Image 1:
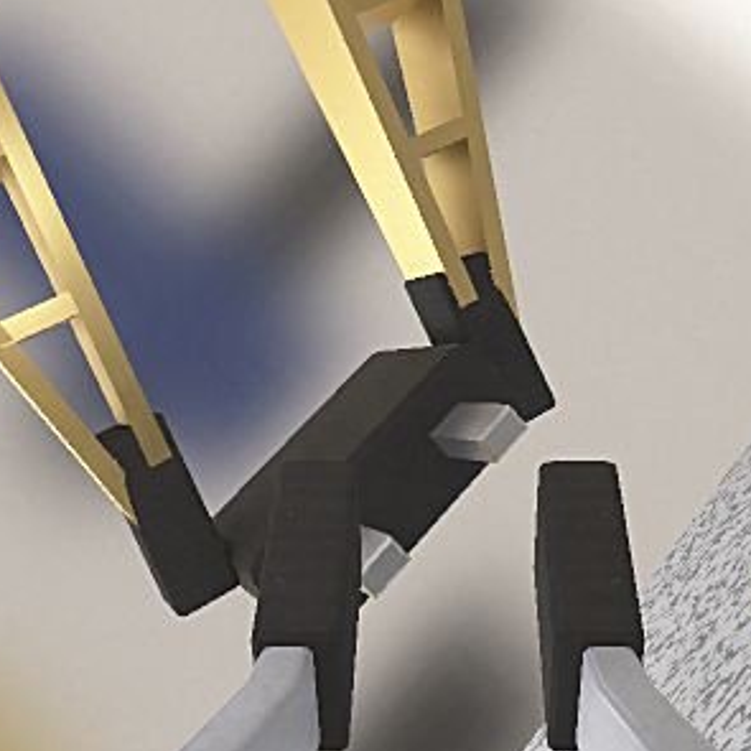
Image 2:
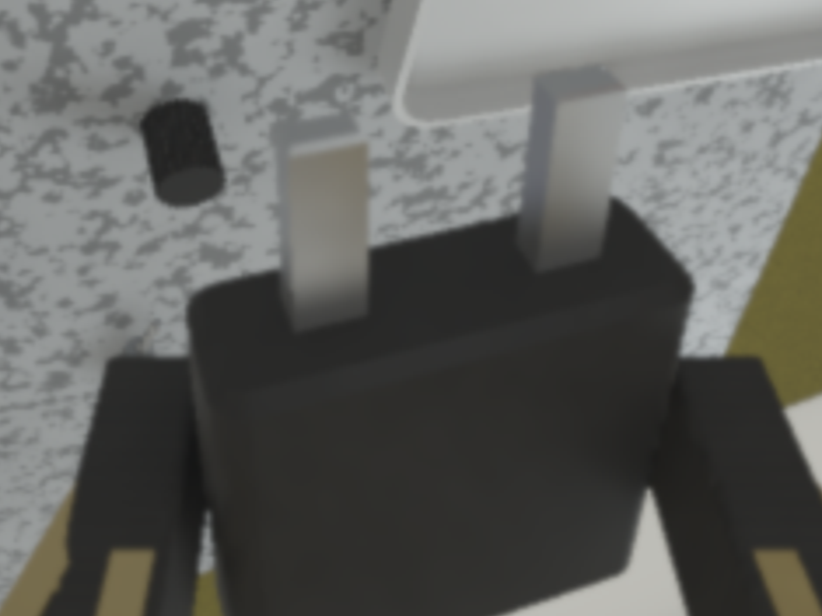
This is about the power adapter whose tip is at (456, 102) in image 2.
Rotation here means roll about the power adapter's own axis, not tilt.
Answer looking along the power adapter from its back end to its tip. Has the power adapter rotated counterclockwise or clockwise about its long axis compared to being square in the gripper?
clockwise
